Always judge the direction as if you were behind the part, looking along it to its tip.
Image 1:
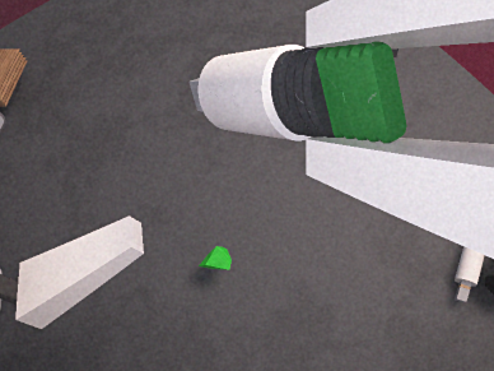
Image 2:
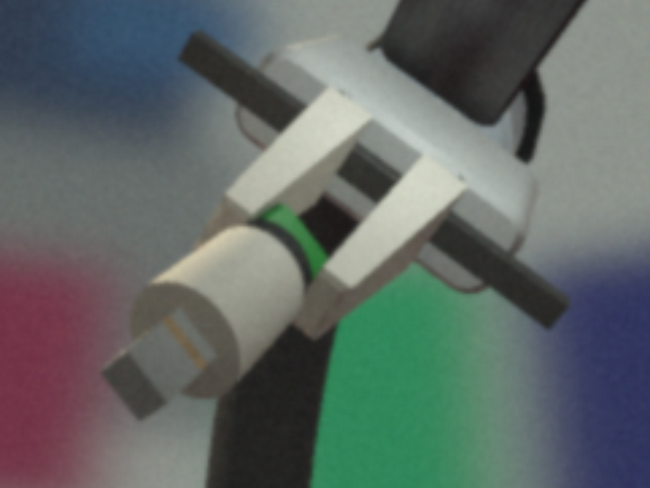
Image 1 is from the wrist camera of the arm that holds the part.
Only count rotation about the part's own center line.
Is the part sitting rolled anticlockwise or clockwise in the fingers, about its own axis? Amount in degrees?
Anticlockwise, 17.9°
